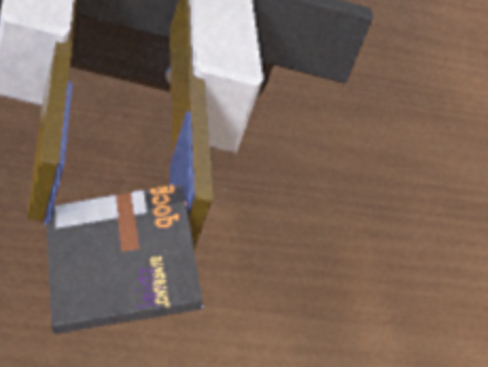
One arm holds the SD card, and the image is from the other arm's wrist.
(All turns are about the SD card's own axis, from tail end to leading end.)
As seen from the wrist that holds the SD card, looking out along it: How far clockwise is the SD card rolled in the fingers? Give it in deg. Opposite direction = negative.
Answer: 23

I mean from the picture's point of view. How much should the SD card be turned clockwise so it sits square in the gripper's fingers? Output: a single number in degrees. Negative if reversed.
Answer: 23

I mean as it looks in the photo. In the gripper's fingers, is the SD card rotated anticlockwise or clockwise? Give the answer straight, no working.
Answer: anticlockwise

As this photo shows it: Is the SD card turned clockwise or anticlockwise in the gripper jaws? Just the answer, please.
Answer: anticlockwise
